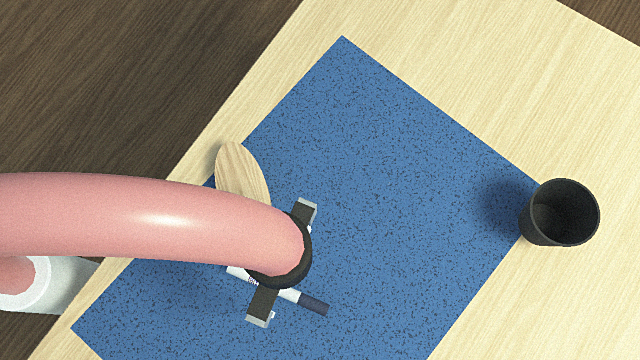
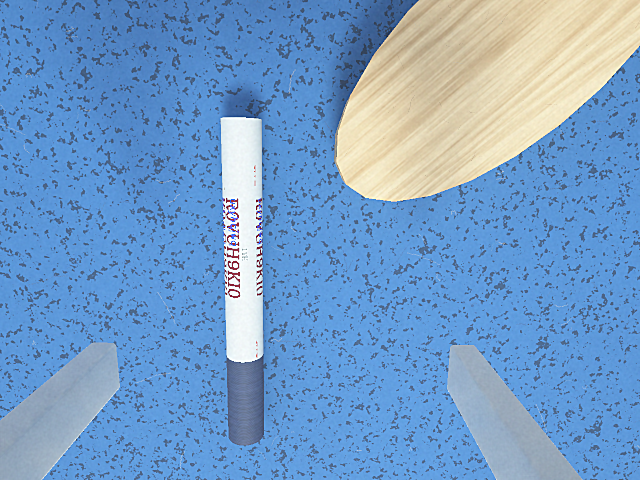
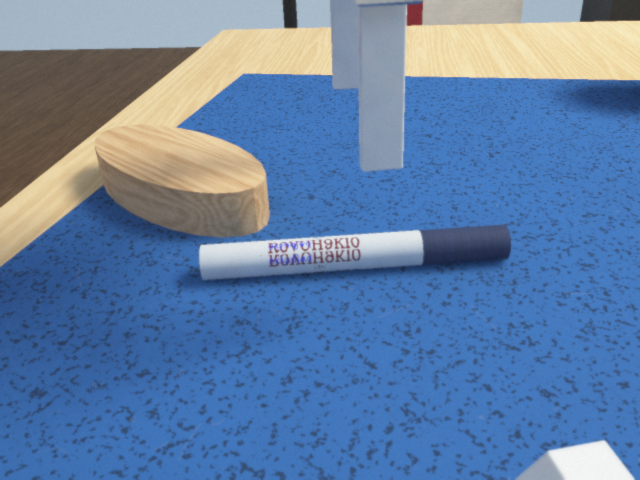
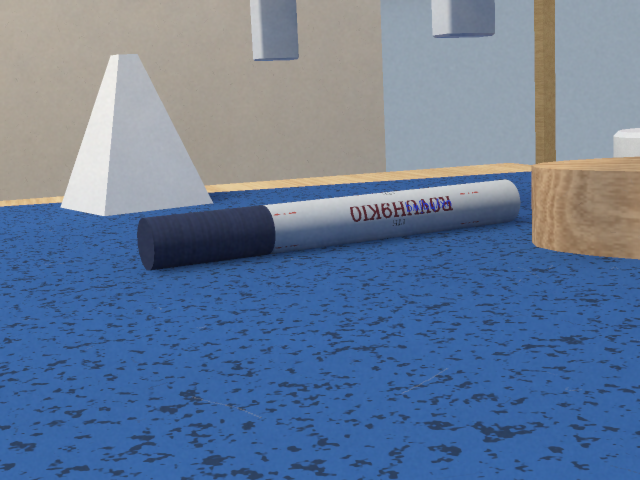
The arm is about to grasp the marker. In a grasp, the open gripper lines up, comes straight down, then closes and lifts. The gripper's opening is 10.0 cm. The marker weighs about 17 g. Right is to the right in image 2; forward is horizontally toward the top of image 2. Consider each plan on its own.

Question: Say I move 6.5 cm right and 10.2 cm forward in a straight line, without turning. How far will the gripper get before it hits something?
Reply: All the way

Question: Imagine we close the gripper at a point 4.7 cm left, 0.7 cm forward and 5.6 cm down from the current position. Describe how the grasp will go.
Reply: It's held firmly, and lifts cleanly.

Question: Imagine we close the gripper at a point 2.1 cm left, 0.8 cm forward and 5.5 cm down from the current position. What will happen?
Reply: It's held firmly, and lifts cleanly.

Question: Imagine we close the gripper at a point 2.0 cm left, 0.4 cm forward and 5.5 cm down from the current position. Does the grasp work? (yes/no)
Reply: yes

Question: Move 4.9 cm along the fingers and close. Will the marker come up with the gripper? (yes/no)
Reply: no

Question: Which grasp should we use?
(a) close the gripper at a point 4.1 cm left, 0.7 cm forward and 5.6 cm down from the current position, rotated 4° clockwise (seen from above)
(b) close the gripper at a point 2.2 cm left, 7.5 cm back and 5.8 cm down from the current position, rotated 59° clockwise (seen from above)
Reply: (a)

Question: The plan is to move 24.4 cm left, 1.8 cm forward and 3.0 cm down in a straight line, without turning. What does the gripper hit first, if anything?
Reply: The plastic pyramid

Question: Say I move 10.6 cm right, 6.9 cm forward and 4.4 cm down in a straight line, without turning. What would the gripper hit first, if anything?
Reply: The oval wooden block

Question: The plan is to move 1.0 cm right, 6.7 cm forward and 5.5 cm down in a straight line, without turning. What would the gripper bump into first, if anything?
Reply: The oval wooden block
